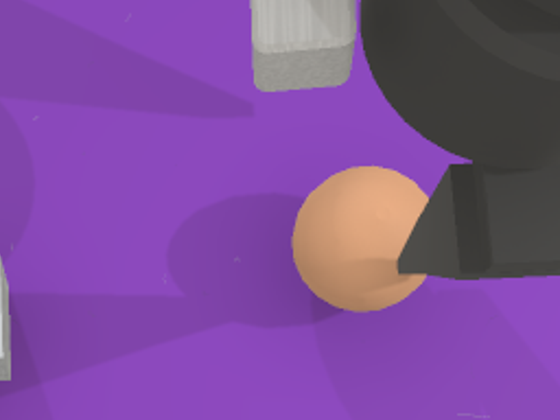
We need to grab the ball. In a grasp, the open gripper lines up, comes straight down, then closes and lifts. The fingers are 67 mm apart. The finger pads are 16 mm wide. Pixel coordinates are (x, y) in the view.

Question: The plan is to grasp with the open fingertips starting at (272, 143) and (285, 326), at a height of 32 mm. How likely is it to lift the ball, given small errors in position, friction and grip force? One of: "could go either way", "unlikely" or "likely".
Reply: unlikely
